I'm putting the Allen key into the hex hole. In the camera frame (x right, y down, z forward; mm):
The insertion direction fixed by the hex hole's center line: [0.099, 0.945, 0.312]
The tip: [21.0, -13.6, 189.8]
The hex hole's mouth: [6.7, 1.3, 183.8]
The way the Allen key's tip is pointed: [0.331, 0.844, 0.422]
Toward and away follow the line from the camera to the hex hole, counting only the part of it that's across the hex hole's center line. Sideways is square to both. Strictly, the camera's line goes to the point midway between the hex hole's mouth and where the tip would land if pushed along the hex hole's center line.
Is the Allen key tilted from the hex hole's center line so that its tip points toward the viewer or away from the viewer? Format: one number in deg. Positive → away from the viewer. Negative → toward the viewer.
9

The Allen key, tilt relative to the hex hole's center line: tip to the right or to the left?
Right

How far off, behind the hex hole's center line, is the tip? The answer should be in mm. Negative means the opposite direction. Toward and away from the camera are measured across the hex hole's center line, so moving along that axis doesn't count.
11.1

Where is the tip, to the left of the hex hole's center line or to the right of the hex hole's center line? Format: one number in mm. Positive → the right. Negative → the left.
14.9
